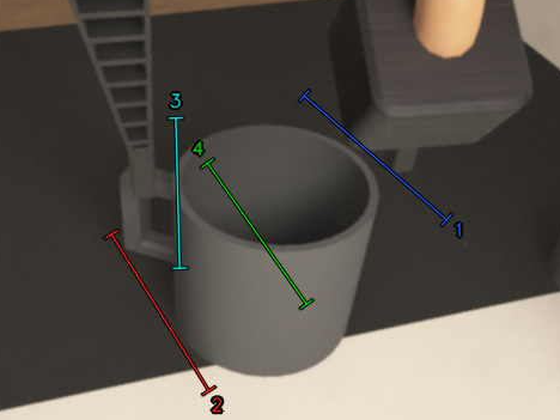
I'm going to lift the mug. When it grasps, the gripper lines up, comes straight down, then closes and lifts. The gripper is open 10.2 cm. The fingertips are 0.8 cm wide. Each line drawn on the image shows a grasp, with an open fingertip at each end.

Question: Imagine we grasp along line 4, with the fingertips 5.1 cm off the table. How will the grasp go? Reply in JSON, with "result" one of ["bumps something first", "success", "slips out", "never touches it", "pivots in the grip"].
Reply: {"result": "success"}
